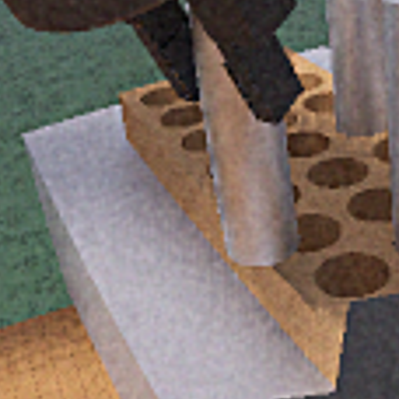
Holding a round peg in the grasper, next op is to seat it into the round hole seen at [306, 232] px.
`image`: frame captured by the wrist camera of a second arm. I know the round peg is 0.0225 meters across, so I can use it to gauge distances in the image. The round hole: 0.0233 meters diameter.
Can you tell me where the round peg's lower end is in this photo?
(262, 245)
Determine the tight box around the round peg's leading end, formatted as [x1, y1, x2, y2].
[226, 225, 299, 266]
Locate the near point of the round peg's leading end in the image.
(264, 266)
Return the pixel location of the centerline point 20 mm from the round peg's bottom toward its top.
(254, 188)
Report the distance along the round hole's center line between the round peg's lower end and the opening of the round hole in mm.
7.6 mm
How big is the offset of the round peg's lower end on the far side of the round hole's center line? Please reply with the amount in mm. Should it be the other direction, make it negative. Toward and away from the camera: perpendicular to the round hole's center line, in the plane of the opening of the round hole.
-15.6
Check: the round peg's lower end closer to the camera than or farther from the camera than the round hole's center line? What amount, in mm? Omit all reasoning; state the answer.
15.6 mm closer
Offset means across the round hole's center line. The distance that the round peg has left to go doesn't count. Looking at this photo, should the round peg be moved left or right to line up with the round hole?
It should be moved right.
